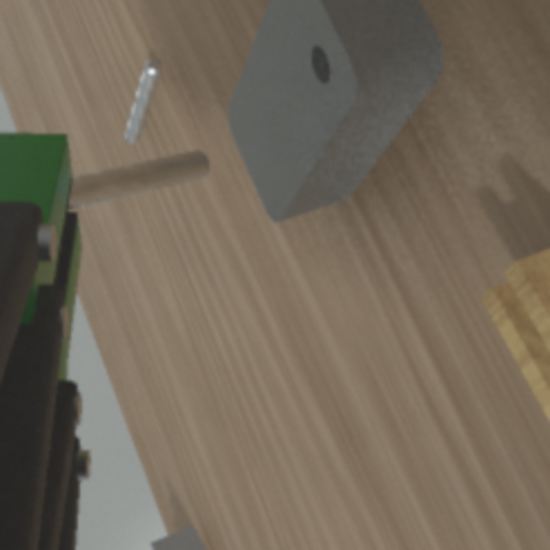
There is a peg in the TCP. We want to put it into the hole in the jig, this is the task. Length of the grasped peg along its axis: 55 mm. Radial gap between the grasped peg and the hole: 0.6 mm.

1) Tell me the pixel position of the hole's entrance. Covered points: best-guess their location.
(320, 64)
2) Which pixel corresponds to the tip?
(204, 163)
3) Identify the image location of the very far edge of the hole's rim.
(312, 67)
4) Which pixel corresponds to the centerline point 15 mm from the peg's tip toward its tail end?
(126, 180)
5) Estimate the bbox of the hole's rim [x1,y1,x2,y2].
[311, 45, 330, 83]
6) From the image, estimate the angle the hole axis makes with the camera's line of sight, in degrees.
65
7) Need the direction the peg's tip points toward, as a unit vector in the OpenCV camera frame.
[0.87, -0.21, 0.44]
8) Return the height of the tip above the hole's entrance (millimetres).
17
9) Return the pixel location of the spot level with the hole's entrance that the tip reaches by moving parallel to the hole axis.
(291, 137)
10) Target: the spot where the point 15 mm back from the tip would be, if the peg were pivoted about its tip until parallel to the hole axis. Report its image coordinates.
(124, 187)
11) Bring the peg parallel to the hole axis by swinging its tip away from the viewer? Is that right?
No
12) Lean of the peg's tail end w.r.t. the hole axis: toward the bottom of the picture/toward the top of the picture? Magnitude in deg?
4 degrees up
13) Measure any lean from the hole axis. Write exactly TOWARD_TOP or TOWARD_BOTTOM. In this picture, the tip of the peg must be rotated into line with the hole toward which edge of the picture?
TOWARD_TOP
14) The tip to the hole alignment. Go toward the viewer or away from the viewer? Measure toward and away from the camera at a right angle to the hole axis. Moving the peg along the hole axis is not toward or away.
Toward
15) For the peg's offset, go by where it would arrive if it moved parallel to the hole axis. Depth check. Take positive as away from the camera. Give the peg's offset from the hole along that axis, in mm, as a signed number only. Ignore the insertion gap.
+20
